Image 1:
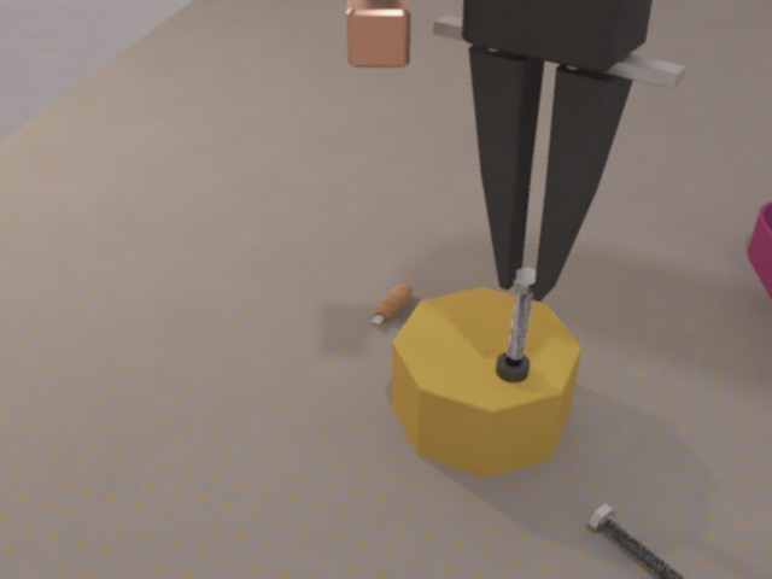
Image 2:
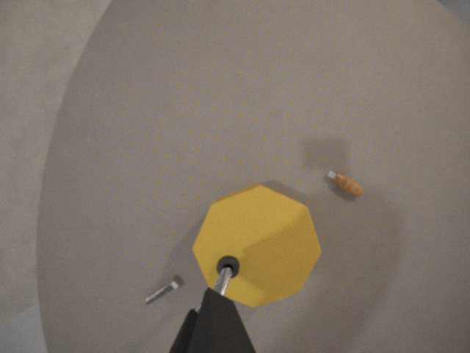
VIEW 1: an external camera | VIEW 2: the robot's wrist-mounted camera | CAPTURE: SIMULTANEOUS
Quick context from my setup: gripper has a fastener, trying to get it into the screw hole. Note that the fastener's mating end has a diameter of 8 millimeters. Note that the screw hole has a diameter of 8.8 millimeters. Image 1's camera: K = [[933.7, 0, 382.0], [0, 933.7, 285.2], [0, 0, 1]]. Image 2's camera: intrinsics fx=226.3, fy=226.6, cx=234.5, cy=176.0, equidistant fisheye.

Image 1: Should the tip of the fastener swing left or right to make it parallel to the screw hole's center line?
right

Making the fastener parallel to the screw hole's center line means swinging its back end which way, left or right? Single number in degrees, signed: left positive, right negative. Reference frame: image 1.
2

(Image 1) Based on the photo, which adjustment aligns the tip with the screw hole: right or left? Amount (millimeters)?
0 mm

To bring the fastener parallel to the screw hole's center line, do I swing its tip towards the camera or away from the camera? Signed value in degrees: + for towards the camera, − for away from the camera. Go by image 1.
5

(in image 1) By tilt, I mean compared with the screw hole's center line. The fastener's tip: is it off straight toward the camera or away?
Away, by 5°.
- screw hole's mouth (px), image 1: (513, 361)
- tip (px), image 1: (514, 354)
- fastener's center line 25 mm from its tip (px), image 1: (521, 318)
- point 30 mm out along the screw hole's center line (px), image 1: (519, 315)
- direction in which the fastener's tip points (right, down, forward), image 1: [-0.02, 0.74, 0.68]
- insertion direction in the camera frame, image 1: [-0.01, 0.79, 0.61]
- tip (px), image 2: (226, 272)
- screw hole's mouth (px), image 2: (227, 269)
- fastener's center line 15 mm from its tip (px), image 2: (222, 281)
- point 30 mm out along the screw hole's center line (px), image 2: (223, 288)
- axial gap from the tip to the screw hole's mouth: 5 mm
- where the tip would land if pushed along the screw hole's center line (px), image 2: (227, 269)
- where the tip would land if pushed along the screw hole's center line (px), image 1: (514, 361)
